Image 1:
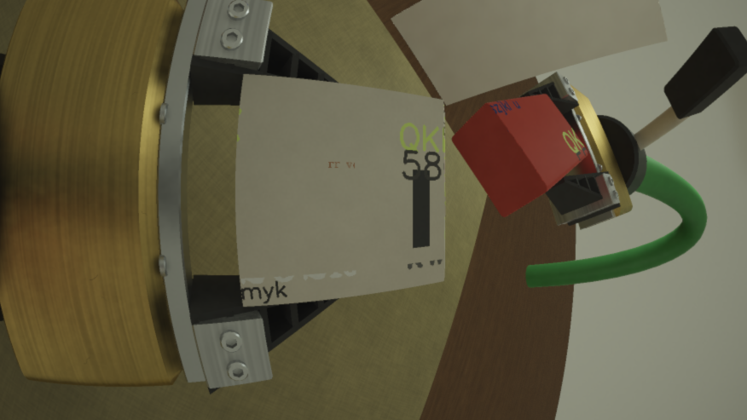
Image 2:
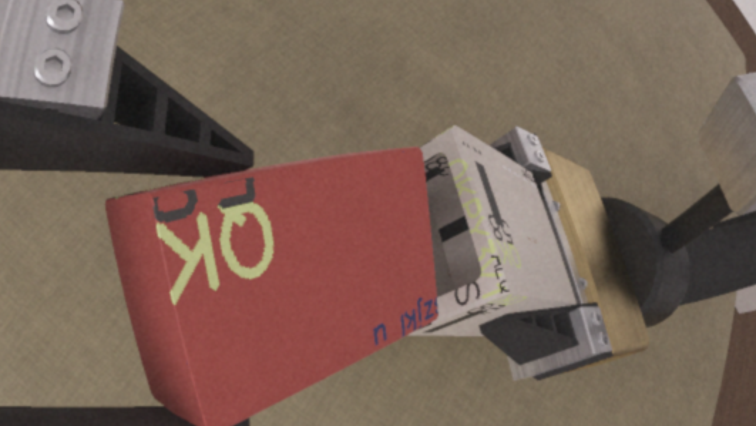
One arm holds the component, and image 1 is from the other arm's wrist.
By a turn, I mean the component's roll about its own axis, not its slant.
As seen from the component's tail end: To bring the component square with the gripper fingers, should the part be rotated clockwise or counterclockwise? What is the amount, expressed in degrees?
7° counterclockwise
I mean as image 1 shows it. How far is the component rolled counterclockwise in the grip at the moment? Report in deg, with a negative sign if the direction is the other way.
7
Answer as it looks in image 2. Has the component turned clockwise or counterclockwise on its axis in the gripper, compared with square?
clockwise
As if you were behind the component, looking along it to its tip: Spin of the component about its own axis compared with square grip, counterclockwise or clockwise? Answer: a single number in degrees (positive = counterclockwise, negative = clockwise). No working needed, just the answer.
-7
